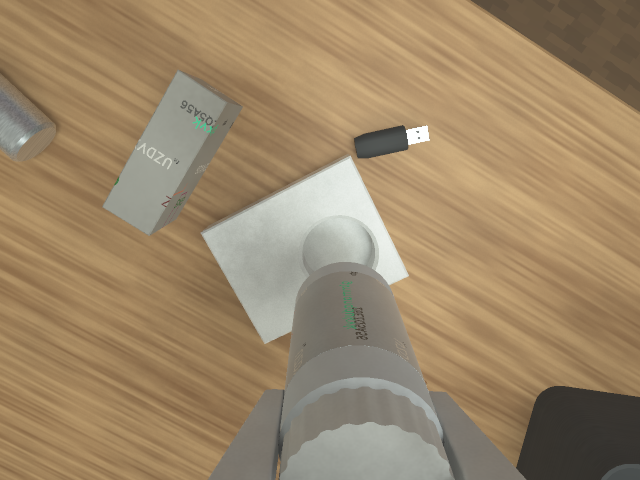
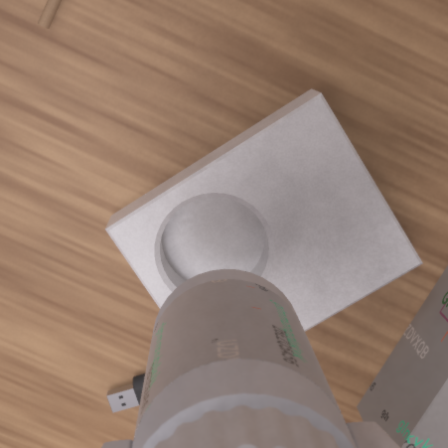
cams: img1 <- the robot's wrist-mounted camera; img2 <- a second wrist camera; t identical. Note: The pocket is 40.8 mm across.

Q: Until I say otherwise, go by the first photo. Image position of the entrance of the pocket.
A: (338, 254)
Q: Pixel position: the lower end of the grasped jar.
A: (344, 306)
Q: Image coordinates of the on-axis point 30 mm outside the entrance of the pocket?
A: (340, 270)
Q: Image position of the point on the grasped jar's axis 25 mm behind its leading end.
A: (348, 337)
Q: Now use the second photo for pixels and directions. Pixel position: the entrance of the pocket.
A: (214, 251)
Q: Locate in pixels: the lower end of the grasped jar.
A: (226, 338)
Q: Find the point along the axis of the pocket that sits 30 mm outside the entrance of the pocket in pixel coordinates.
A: (217, 277)
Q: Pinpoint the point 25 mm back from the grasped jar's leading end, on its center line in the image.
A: (231, 375)
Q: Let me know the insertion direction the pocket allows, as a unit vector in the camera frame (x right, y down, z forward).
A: [0.03, -0.23, 0.97]
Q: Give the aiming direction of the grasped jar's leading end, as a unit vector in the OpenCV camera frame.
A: [0.04, -0.16, 0.99]
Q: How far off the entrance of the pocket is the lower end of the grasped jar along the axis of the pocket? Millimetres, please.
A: 80 mm
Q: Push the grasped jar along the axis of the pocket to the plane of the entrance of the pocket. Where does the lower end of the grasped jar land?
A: (215, 251)
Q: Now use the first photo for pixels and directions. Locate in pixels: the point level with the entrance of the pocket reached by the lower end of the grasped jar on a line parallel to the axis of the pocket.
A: (337, 254)
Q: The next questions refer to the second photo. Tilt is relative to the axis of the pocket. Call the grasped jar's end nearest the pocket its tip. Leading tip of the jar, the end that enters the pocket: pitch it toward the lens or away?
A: Toward the lens
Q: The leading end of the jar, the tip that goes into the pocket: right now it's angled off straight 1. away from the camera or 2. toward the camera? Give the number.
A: 1
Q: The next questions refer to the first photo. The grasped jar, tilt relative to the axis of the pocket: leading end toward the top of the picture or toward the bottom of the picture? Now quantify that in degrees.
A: 3.9° up
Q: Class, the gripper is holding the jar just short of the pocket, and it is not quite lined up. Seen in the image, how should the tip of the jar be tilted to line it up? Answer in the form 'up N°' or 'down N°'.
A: down 3.9°
